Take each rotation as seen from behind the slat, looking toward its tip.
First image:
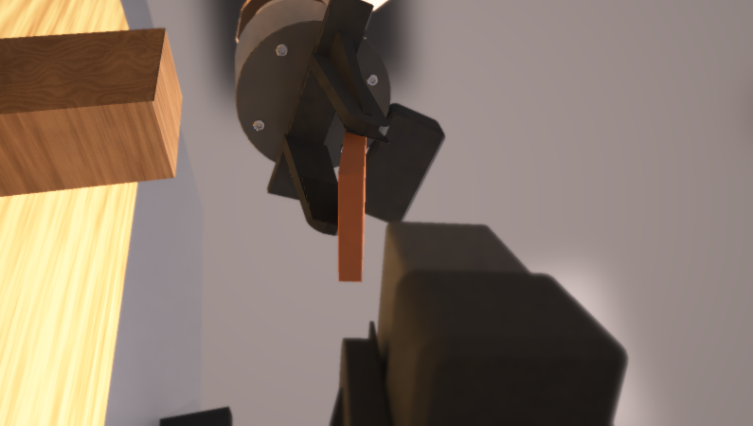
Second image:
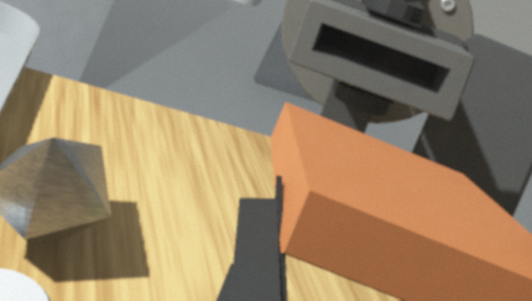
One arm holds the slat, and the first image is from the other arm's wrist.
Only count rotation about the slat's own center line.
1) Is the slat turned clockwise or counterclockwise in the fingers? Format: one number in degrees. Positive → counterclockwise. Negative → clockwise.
-20
